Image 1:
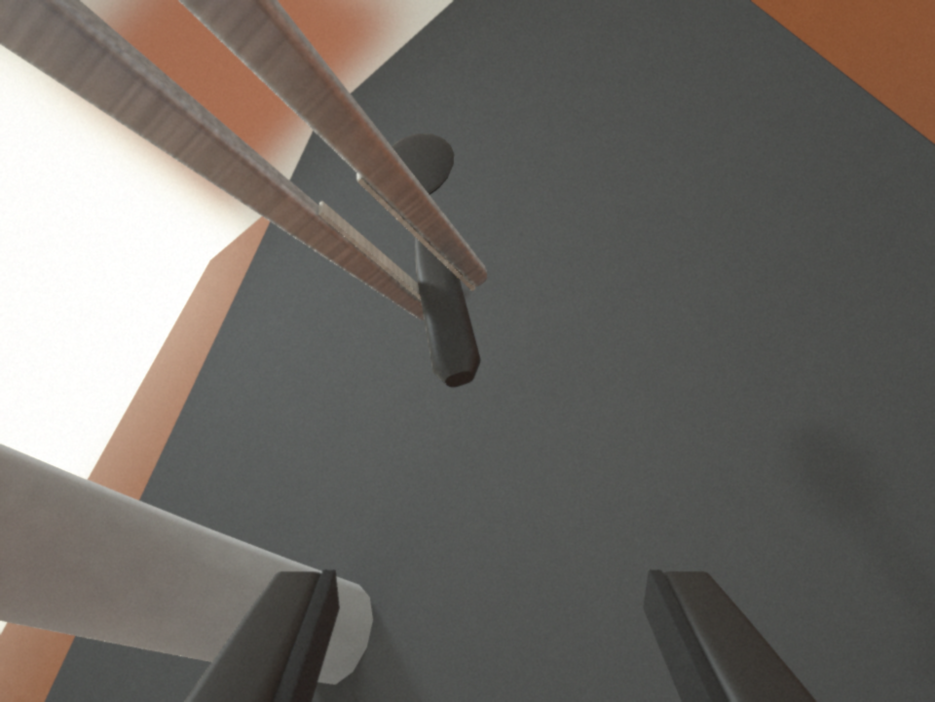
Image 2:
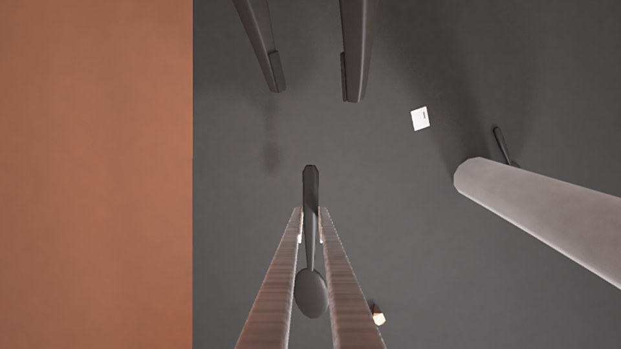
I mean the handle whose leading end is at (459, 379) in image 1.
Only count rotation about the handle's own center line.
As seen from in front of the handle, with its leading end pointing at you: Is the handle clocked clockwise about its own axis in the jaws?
yes
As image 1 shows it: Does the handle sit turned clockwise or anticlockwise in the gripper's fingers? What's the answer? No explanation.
clockwise
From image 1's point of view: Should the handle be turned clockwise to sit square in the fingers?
no
